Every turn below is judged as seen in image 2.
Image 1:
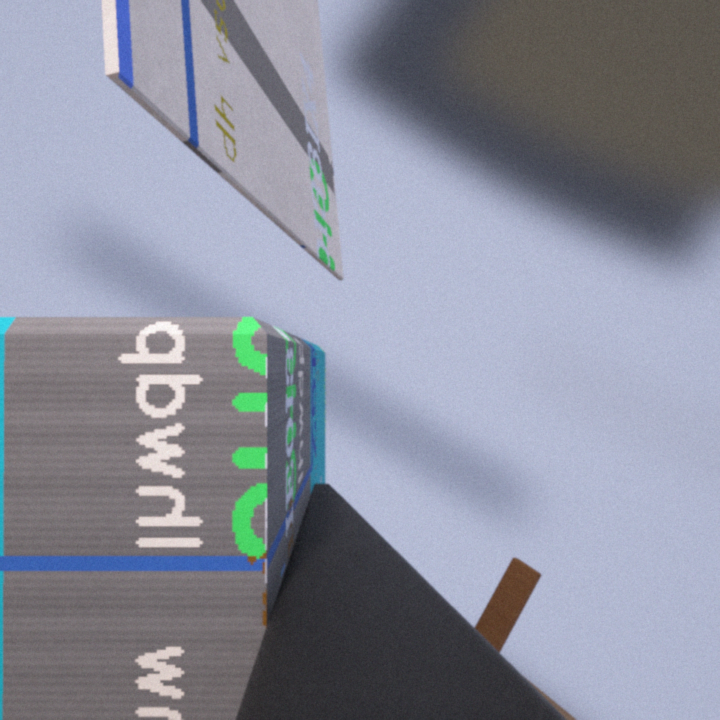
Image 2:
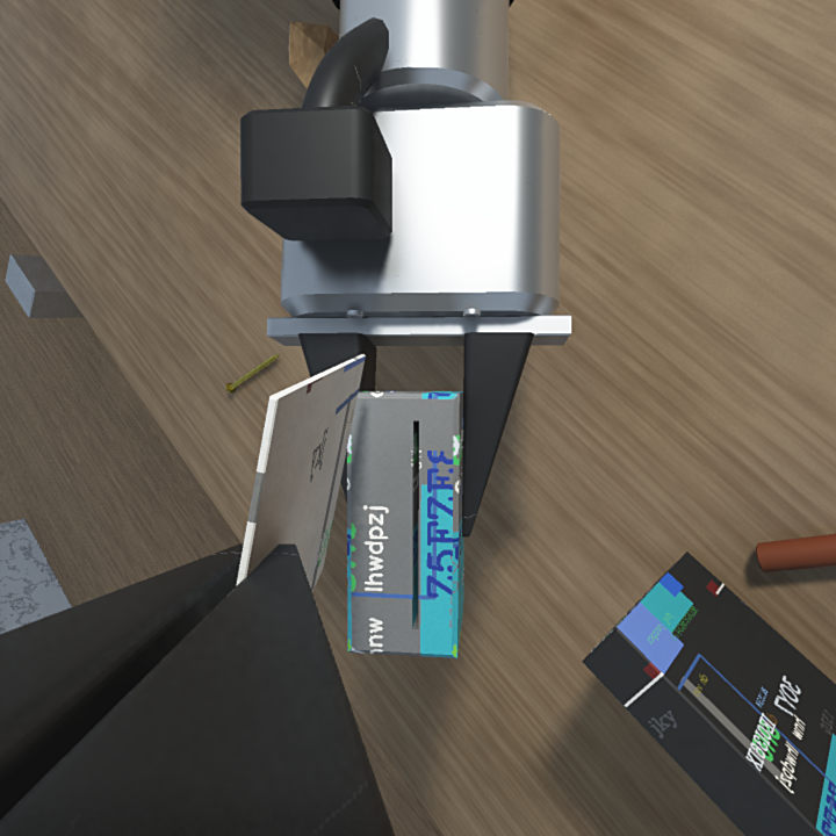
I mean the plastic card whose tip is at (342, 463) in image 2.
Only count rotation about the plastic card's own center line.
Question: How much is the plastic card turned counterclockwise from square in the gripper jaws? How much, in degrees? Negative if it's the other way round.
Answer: -12
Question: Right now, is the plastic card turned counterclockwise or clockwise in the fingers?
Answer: Clockwise
